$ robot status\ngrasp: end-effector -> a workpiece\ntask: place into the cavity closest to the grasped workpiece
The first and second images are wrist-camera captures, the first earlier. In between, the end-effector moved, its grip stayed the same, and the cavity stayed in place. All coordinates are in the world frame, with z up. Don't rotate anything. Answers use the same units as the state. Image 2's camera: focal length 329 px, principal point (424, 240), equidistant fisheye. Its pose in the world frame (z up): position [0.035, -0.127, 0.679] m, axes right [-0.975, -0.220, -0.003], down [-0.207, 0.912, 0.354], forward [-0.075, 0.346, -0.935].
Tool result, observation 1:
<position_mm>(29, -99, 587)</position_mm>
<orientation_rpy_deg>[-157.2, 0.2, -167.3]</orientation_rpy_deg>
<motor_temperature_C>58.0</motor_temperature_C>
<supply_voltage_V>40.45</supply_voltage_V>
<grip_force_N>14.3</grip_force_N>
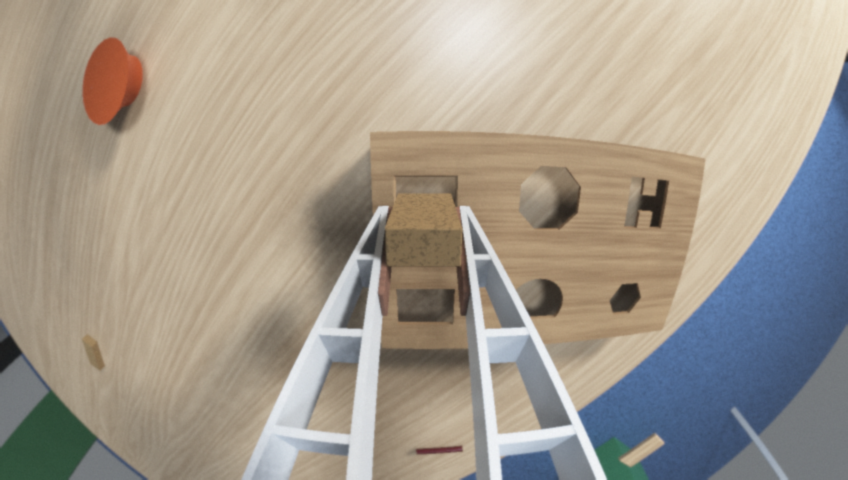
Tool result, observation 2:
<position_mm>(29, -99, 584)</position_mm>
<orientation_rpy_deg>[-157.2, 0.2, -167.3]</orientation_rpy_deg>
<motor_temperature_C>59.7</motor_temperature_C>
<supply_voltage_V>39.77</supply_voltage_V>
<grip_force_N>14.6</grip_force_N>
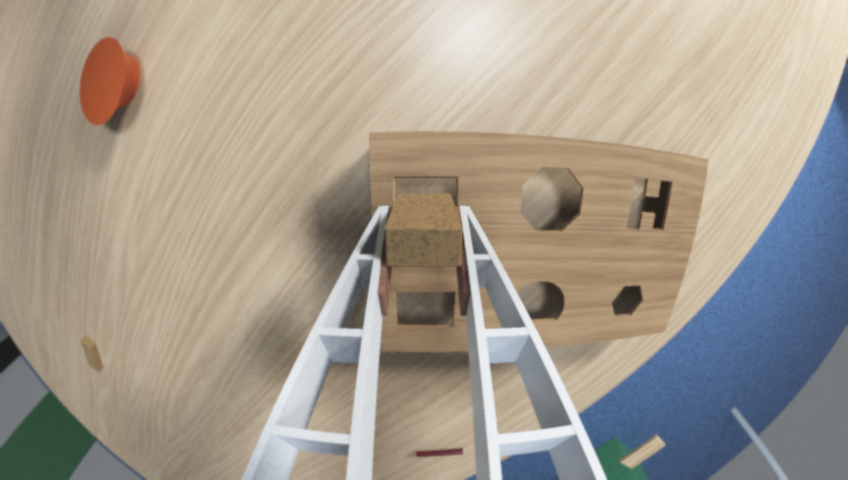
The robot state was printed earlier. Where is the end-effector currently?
(29, -99, 584)
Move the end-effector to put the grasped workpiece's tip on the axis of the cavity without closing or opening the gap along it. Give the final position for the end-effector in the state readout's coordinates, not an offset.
(28, -98, 584)
